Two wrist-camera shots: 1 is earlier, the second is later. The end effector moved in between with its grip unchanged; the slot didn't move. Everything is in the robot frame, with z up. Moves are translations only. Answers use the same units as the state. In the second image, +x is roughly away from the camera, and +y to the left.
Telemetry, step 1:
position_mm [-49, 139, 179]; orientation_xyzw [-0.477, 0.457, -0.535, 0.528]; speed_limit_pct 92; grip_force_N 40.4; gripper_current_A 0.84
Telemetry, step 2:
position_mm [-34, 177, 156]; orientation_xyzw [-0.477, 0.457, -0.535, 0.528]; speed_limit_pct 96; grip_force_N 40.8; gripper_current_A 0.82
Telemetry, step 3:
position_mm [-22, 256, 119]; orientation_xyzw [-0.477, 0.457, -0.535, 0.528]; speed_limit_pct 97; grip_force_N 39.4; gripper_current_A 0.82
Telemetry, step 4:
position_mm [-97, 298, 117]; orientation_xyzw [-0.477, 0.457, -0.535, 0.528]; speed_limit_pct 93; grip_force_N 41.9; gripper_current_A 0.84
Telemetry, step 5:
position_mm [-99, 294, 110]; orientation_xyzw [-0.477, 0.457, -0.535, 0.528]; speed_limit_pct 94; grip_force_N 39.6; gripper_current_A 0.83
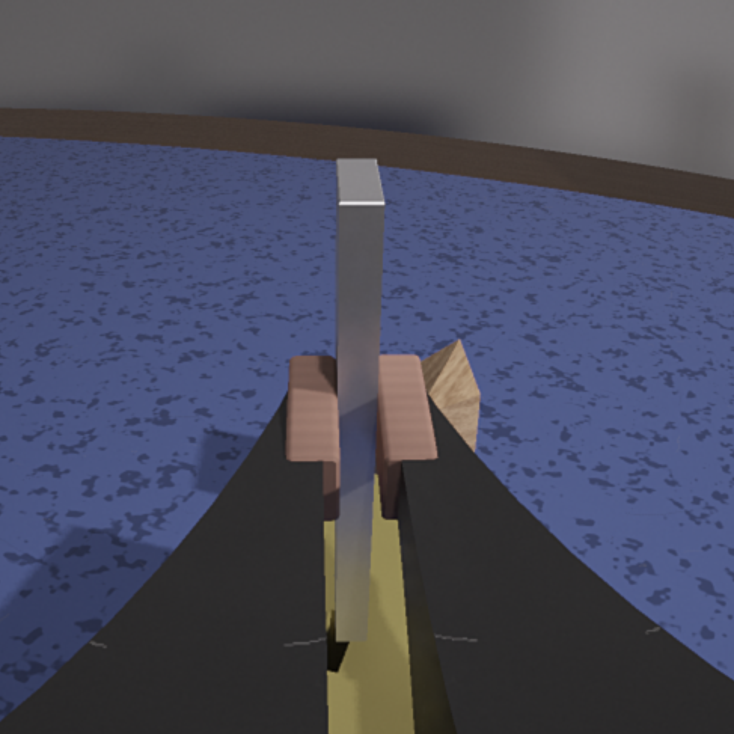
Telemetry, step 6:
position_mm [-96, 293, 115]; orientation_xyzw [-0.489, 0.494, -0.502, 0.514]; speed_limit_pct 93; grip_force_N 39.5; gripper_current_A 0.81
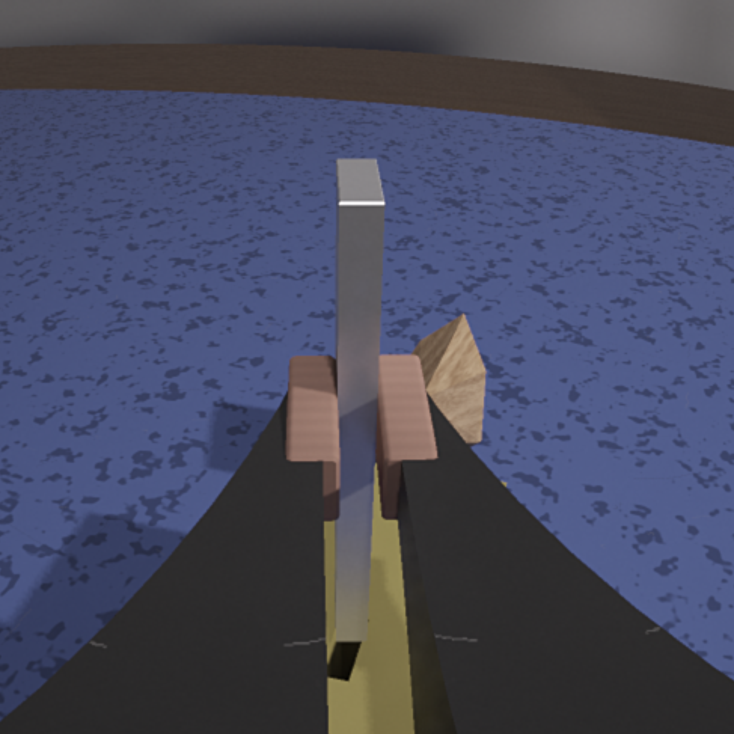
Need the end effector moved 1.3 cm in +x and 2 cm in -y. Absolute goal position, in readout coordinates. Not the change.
[-83, 273, 115]
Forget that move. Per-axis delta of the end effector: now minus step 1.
[-47, 154, -64]
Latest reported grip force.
39.5 N
